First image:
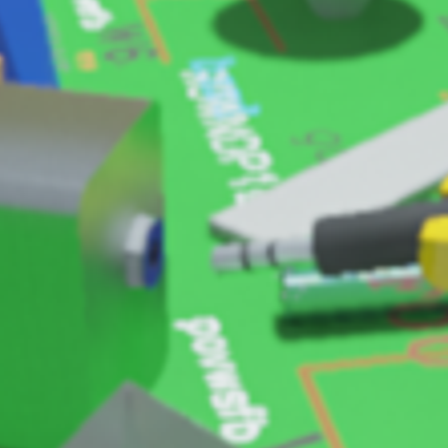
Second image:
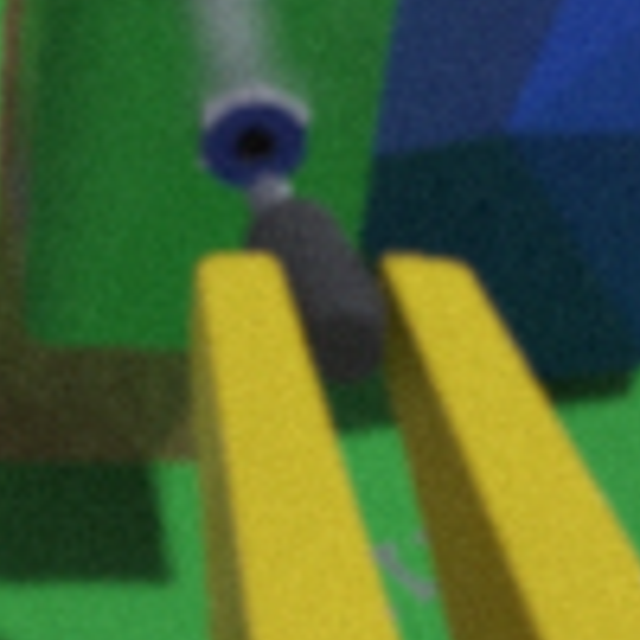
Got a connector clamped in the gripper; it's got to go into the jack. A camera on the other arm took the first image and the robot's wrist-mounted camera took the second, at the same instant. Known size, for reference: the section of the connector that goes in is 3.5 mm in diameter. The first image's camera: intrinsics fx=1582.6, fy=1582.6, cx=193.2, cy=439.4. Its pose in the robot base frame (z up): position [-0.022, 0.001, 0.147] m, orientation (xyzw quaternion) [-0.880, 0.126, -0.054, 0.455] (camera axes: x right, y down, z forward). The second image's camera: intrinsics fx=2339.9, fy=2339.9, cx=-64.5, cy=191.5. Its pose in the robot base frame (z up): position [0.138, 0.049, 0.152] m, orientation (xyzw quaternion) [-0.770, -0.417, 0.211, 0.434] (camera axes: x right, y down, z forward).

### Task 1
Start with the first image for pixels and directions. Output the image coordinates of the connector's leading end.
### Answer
(214, 261)
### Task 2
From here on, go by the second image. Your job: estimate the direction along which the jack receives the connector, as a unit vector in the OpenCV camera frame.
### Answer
[-0.02, -0.53, 0.84]
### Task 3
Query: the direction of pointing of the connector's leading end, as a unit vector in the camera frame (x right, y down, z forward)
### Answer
[0.00, -0.26, 0.96]
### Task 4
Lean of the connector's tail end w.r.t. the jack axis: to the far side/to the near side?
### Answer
Near side
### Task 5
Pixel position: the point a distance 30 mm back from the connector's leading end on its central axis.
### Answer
(327, 312)
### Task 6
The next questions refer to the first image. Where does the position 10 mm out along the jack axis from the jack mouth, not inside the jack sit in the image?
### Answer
(232, 264)
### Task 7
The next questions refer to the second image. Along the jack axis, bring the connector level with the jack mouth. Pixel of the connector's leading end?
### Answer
(254, 145)
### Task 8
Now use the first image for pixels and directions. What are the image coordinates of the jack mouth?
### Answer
(154, 253)
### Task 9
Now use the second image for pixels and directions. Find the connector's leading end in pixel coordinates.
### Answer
(267, 195)
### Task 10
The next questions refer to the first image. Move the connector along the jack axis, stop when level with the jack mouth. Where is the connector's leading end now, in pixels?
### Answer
(154, 253)
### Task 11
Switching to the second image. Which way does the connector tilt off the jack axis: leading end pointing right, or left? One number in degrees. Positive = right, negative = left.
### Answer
-4
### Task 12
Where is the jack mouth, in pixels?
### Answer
(254, 145)
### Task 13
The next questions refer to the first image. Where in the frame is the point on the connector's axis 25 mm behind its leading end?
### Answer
(411, 236)
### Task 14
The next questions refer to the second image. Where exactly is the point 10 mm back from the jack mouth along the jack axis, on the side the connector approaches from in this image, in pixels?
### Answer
(271, 210)
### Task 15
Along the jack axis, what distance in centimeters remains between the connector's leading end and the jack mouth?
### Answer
0.78 cm
